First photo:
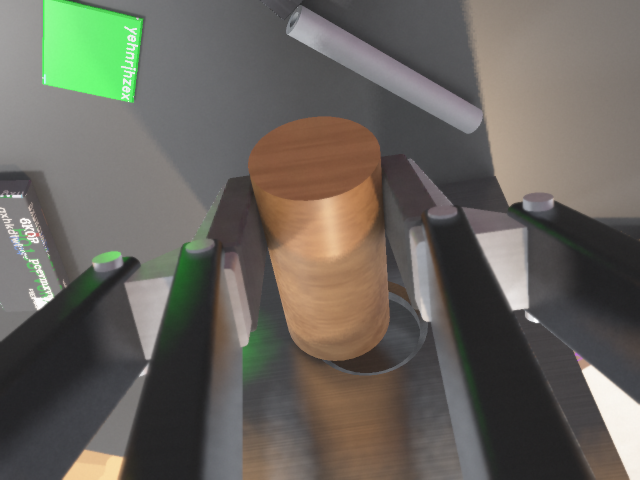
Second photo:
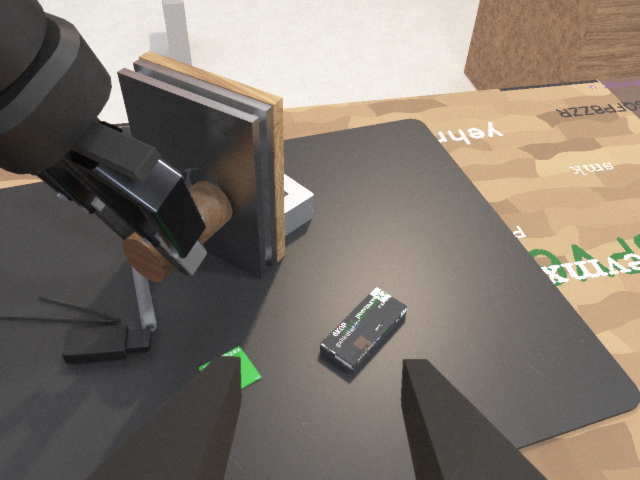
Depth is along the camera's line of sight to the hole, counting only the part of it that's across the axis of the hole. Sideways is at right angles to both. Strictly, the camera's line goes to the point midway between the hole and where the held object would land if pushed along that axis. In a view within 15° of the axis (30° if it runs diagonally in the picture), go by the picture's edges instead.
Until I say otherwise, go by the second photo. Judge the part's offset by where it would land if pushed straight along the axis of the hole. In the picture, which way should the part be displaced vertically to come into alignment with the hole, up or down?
Up

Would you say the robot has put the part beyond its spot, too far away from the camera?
No

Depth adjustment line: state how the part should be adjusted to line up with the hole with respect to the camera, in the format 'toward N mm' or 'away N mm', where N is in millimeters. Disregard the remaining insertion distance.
away 3 mm
